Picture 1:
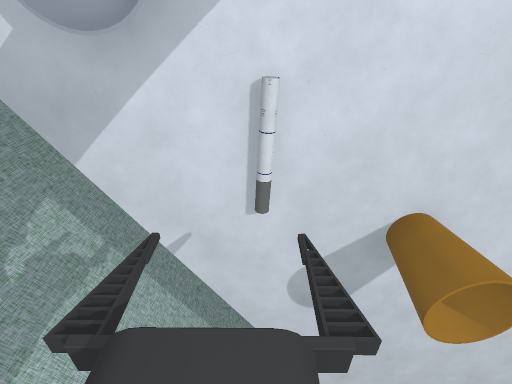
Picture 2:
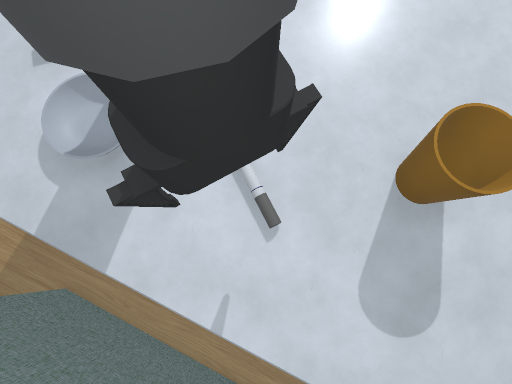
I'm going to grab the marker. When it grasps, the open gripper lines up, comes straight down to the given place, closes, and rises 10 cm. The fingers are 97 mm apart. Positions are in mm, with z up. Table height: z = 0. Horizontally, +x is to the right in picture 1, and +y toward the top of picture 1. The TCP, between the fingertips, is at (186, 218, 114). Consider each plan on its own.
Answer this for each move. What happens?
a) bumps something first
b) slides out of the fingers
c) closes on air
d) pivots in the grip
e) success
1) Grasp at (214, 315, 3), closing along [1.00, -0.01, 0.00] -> c
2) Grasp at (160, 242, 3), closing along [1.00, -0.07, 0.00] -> a
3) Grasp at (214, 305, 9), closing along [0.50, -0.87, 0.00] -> b
